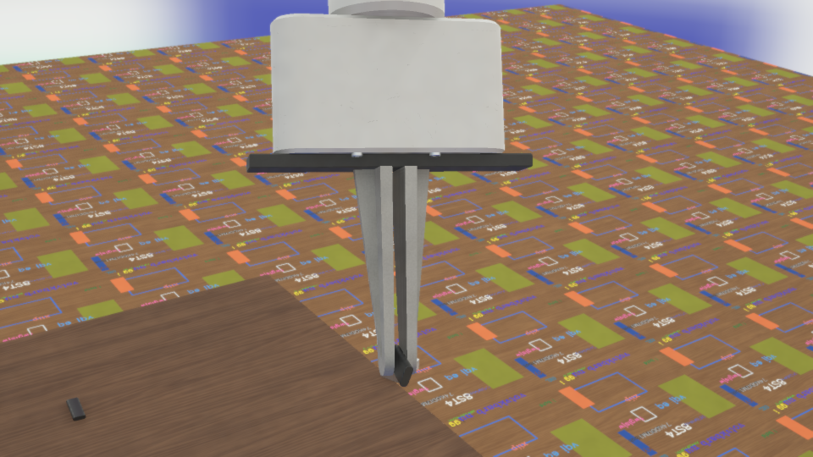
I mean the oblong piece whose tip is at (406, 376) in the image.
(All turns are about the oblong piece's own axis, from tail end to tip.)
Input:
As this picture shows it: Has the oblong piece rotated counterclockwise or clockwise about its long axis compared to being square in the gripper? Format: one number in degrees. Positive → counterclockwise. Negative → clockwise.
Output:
-18
